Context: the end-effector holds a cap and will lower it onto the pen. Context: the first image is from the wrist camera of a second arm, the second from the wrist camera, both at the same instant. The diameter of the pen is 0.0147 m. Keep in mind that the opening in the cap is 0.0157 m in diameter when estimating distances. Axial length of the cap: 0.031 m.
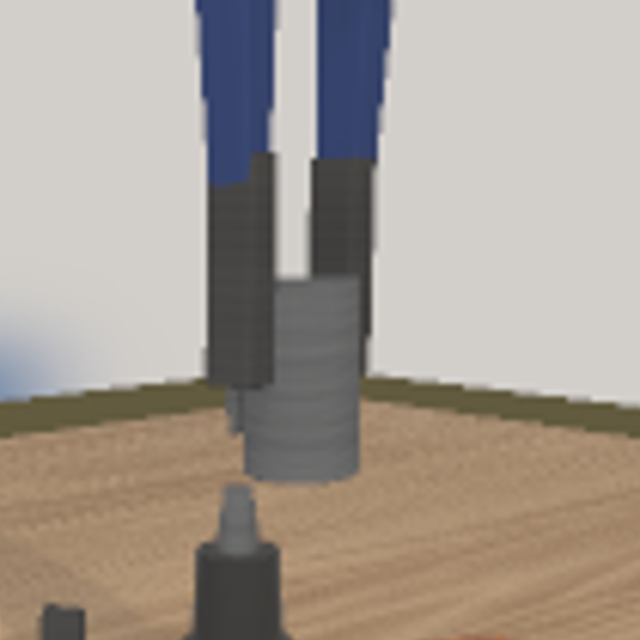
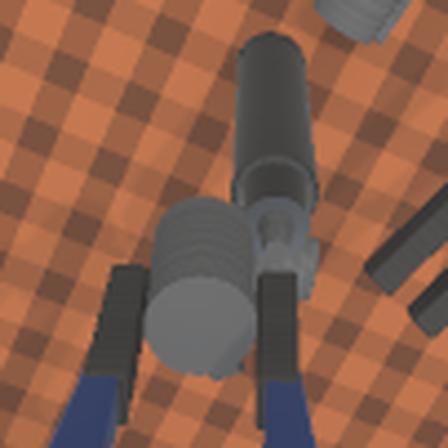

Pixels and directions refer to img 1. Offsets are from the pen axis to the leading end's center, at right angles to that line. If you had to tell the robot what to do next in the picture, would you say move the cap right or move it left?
I'd say move it left.
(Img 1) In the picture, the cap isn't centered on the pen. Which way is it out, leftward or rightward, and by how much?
Rightward, 9.8 mm
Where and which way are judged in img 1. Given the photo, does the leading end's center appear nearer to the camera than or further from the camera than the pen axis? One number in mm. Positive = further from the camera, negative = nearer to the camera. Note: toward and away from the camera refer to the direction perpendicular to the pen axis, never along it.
9.7
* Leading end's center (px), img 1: (300, 472)
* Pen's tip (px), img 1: (238, 486)
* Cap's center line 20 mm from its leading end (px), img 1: (300, 348)
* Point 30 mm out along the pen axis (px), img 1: (239, 291)
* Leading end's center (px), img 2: (203, 241)
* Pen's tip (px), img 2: (277, 250)
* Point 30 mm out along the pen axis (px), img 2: (279, 335)
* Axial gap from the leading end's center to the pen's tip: 0.4 mm
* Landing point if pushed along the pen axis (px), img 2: (203, 240)
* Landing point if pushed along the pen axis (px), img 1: (300, 474)
